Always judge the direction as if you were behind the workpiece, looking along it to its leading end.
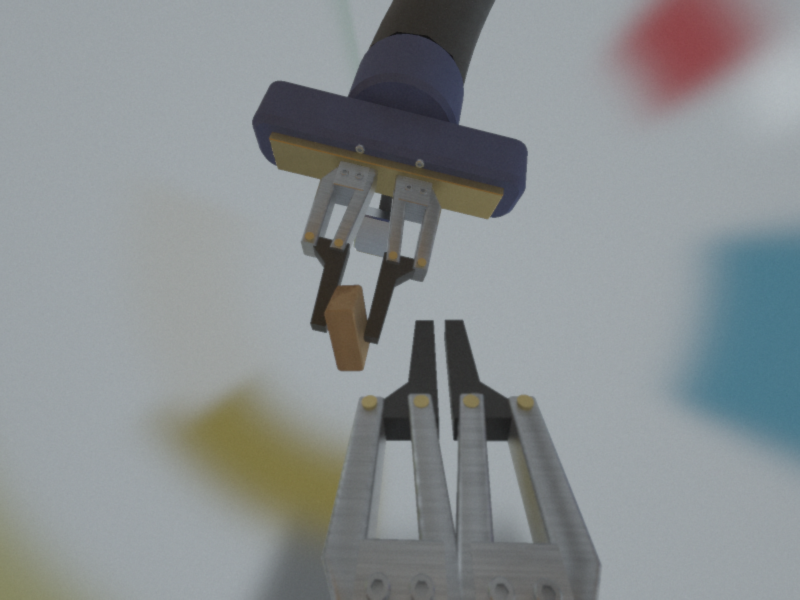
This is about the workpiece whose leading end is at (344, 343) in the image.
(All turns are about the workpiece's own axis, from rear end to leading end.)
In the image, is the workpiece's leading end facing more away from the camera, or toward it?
toward
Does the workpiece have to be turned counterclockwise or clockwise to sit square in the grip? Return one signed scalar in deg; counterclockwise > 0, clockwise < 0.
+17
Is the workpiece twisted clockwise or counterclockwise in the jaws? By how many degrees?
clockwise, 17°
